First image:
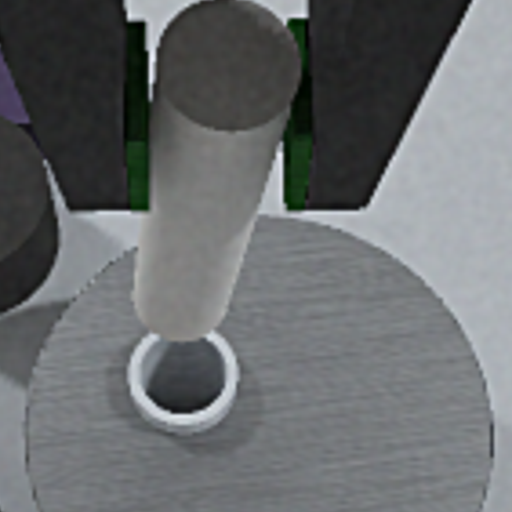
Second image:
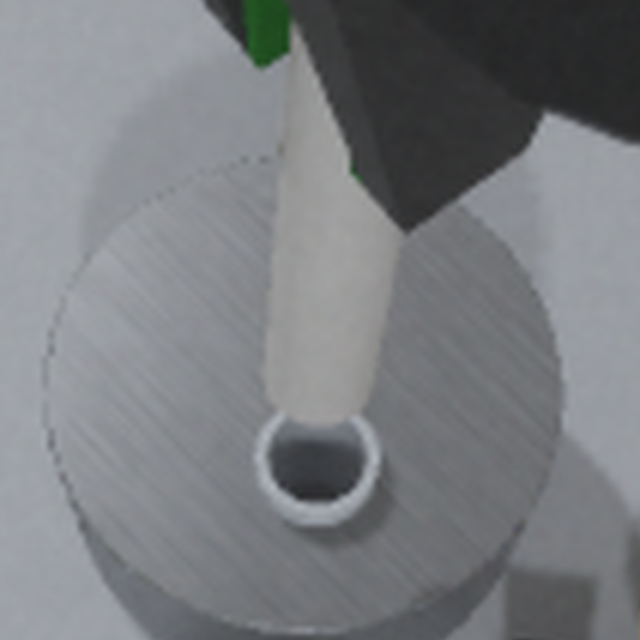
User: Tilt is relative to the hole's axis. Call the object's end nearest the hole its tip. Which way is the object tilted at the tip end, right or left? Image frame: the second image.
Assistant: Left
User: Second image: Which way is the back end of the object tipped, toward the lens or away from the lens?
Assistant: Away from the lens
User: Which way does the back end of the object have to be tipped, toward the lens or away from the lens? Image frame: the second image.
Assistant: Toward the lens
